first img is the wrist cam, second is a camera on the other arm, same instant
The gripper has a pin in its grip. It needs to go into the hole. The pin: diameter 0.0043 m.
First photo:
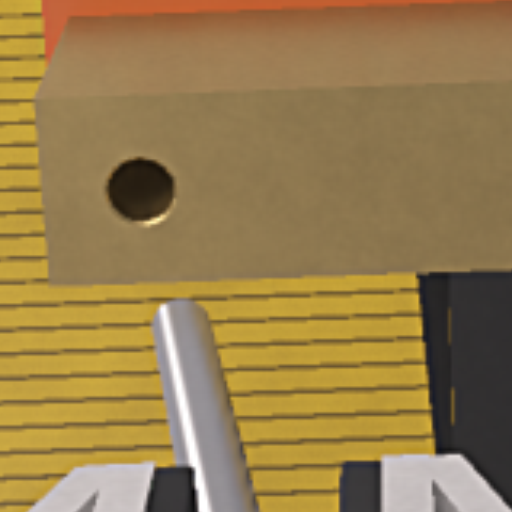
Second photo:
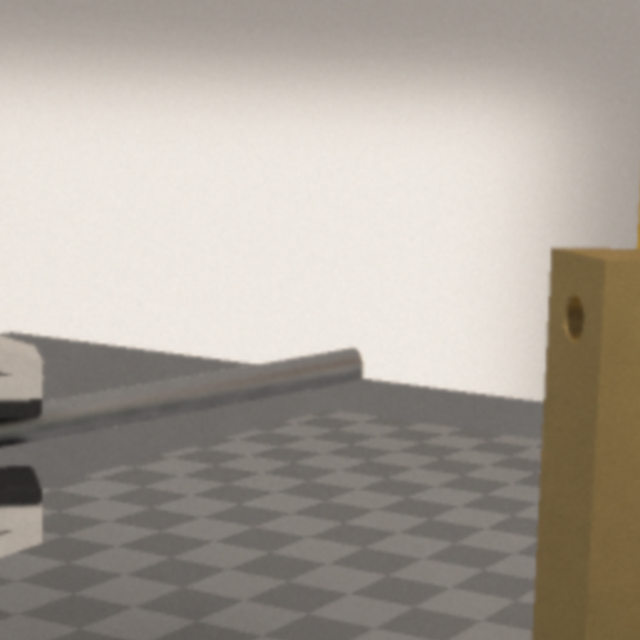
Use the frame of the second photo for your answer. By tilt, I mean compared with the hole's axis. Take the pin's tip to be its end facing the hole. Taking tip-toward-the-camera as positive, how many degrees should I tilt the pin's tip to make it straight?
2.8 degrees
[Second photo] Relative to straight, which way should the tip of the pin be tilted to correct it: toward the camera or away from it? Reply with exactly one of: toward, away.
toward
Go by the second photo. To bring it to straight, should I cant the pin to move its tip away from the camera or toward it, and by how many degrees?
Tip toward the camera, 2.8°
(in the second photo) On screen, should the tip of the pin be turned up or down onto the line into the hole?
down
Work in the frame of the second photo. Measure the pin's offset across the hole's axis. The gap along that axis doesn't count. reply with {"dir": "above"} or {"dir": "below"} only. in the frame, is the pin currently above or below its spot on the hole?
{"dir": "below"}
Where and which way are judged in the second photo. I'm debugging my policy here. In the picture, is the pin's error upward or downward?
Downward
